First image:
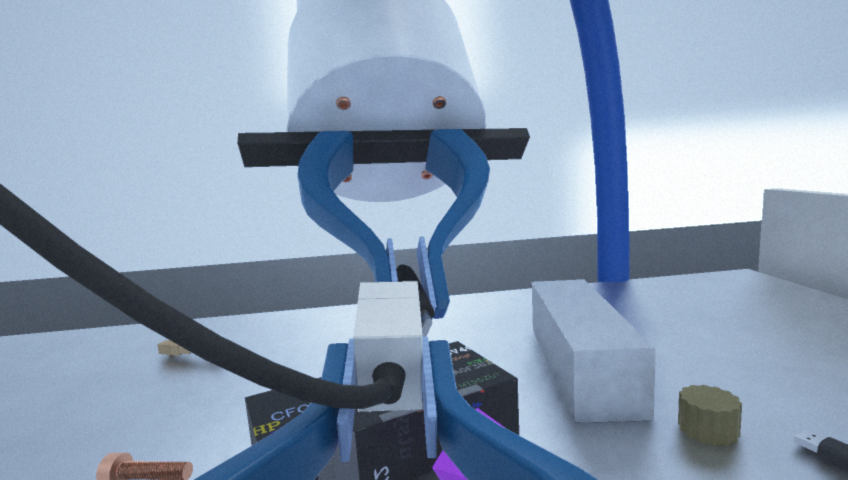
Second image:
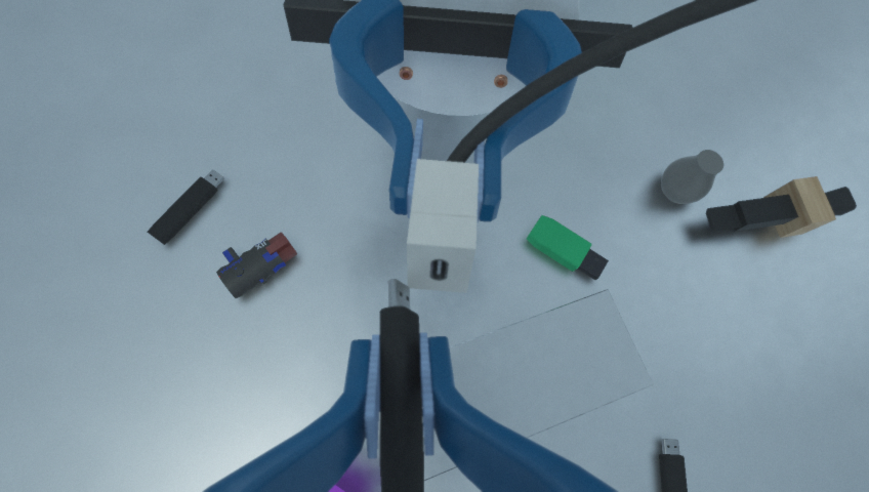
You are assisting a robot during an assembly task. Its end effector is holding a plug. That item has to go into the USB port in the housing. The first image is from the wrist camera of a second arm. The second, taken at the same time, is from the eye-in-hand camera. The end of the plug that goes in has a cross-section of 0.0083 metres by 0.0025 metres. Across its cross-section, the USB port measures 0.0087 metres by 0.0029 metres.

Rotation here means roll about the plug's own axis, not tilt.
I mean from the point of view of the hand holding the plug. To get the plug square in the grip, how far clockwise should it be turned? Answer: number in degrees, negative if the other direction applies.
25
